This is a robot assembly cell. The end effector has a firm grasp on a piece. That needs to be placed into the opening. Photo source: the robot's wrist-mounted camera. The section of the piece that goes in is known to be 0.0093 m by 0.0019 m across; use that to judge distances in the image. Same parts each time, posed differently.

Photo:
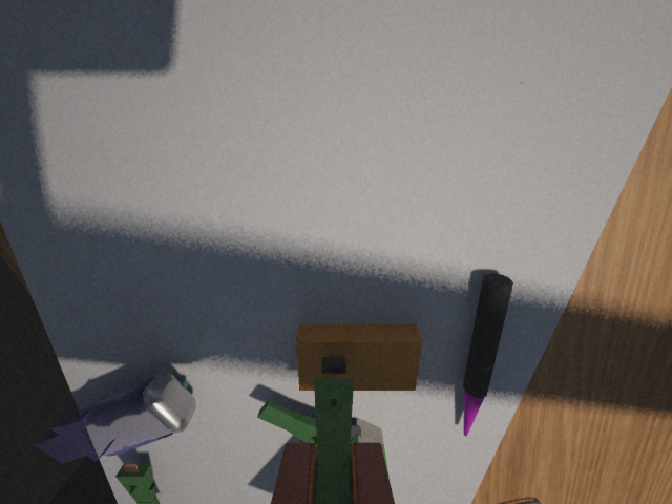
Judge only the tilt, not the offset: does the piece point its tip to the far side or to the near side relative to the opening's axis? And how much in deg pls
0.0°
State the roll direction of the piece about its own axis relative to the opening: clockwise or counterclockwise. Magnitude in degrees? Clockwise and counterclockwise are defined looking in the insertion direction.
0.0°
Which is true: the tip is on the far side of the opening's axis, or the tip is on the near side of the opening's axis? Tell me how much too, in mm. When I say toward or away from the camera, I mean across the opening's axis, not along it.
0 mm
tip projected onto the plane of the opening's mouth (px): (334, 369)
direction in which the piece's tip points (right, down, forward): [0.00, -0.39, 0.92]

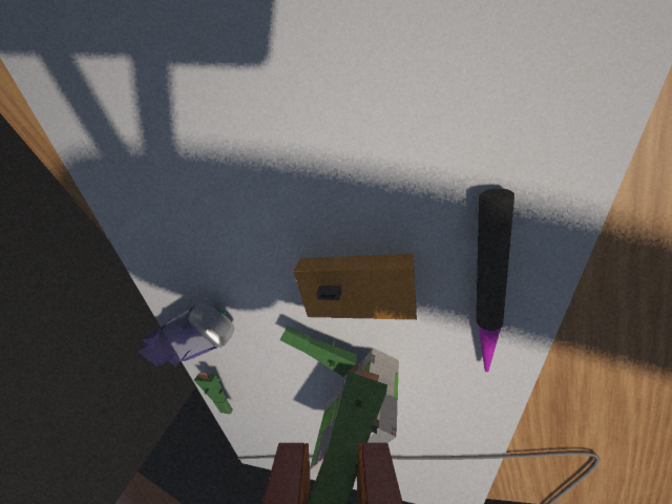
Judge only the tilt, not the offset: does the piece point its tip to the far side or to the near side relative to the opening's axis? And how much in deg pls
0.7° to the far side
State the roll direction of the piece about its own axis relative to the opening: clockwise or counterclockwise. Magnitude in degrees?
9.6° clockwise
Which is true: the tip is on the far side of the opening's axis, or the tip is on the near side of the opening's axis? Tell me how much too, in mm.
16 mm to the far side
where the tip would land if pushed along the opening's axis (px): (375, 330)
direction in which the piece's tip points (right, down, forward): [0.36, -0.47, 0.81]

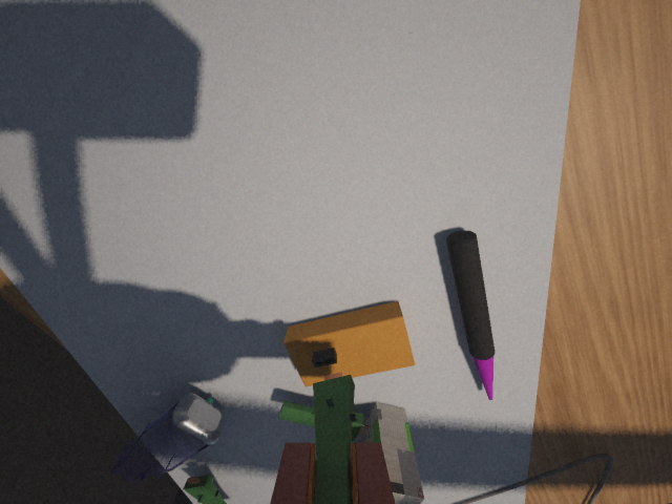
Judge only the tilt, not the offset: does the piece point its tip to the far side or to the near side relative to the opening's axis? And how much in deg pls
1.6° to the far side
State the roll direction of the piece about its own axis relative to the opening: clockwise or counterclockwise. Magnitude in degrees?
0.6° counterclockwise
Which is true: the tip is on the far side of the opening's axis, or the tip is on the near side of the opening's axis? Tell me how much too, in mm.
1 mm to the near side
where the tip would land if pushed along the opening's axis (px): (334, 361)
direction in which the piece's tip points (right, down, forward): [0.00, -0.39, 0.92]

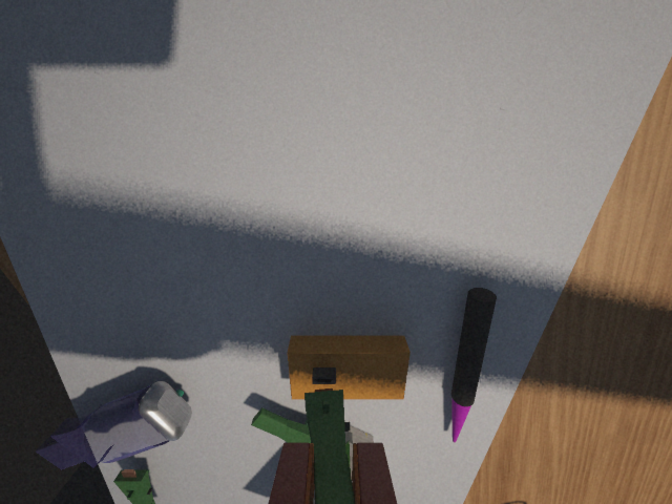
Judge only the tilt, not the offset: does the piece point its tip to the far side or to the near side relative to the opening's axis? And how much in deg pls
14.0° to the far side
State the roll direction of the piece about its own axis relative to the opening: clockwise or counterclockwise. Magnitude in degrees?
0.0°
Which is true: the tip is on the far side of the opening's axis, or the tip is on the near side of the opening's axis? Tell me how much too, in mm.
0 mm
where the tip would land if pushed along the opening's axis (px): (323, 380)
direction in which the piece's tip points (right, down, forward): [-0.11, -0.17, 0.98]

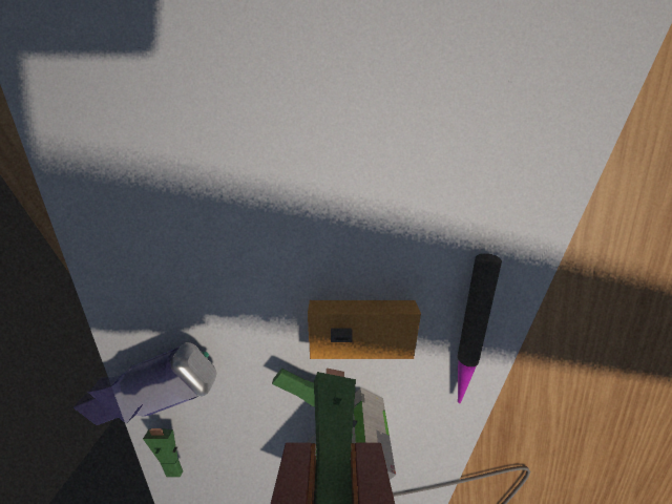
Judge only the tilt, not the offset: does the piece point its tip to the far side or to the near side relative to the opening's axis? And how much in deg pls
3.0° to the near side
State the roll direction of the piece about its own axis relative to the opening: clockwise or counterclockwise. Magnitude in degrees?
15.7° clockwise
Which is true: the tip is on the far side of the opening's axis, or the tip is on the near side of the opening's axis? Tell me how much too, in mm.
1 mm to the near side
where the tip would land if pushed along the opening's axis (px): (335, 337)
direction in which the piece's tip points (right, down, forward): [0.01, -0.46, 0.89]

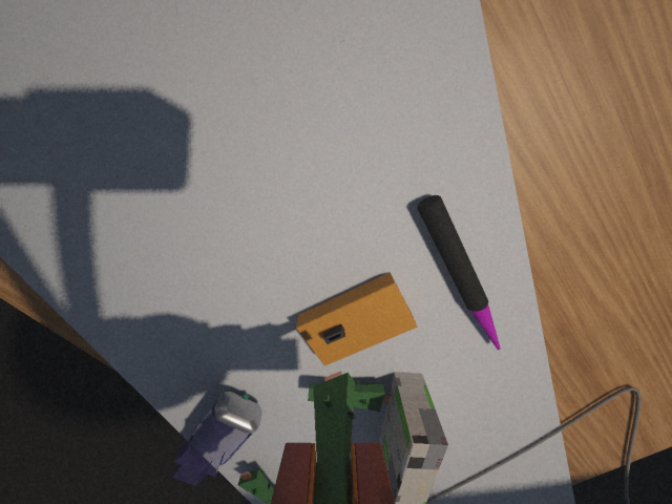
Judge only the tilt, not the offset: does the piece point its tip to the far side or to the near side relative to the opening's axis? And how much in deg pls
0.0°
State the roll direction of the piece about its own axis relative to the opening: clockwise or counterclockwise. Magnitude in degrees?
0.0°
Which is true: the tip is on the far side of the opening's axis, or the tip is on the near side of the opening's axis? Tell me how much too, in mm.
0 mm
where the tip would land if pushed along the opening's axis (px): (334, 337)
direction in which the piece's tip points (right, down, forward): [0.00, -0.39, 0.92]

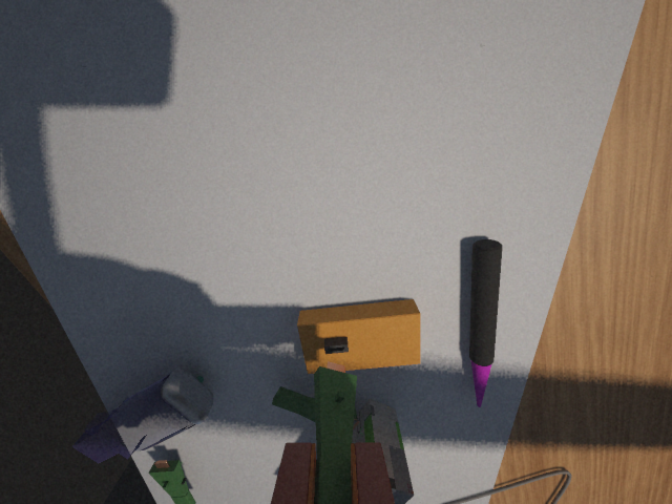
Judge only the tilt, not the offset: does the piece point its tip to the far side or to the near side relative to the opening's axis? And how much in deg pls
11.3° to the near side
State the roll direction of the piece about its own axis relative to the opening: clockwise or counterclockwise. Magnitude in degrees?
29.5° clockwise
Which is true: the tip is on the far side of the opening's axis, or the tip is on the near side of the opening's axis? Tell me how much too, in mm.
1 mm to the near side
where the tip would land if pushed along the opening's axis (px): (335, 347)
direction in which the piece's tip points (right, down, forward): [0.02, -0.56, 0.82]

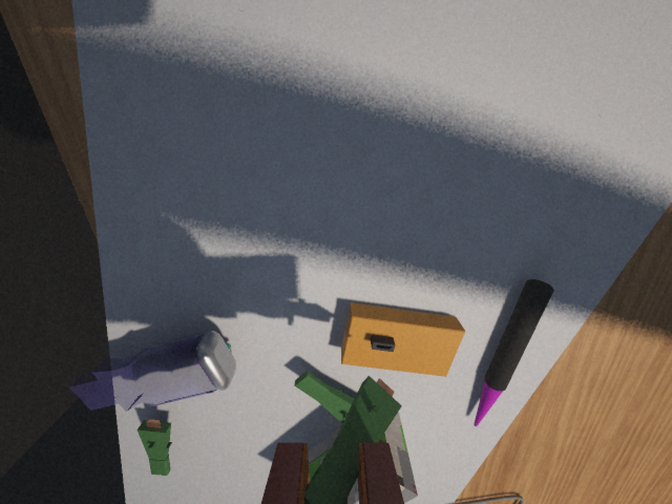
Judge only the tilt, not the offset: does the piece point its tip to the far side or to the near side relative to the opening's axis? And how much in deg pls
8.4° to the far side
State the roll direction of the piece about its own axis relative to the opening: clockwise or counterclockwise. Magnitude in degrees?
17.8° clockwise
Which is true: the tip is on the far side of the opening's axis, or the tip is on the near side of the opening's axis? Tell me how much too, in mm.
2 mm to the far side
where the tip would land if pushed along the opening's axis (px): (379, 351)
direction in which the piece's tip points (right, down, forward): [0.53, -0.33, 0.78]
